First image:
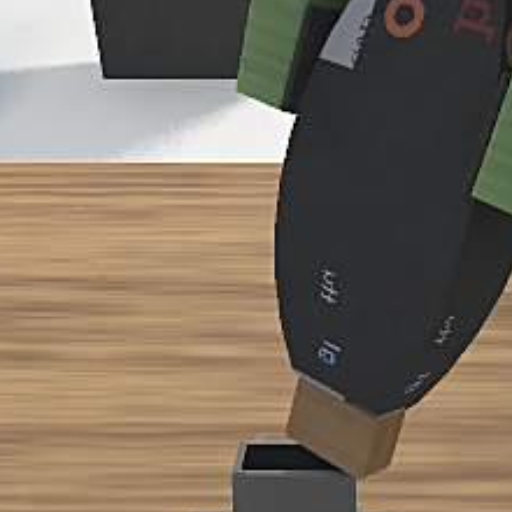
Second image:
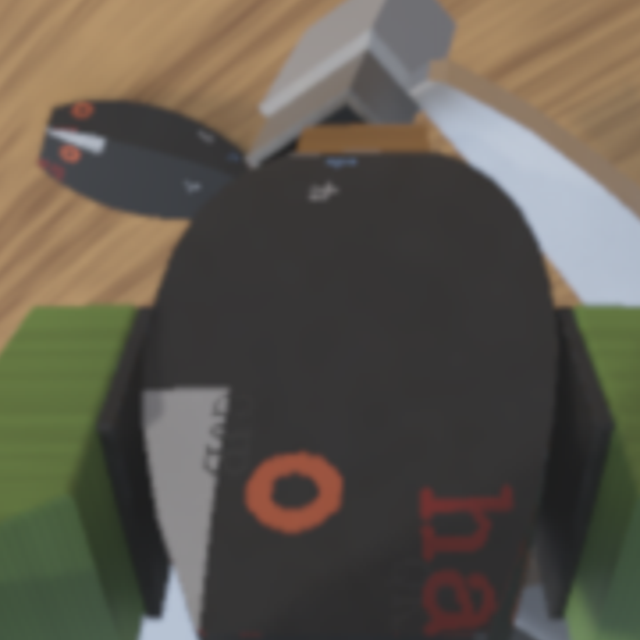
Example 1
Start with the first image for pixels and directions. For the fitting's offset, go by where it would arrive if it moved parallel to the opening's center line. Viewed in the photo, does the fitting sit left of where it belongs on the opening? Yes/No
No
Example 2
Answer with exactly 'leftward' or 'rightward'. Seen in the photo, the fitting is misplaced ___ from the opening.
rightward
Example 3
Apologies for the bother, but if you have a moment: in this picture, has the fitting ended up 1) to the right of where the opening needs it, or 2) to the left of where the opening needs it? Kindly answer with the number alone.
1
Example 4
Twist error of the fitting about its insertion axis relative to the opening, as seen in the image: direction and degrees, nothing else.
clockwise 37.6°
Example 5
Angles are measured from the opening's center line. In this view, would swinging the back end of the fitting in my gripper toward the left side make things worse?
No
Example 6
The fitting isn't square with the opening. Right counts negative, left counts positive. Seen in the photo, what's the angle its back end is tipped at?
-13.6°
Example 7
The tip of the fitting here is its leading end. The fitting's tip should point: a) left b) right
b
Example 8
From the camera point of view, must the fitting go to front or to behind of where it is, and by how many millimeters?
To behind, 2.2 mm
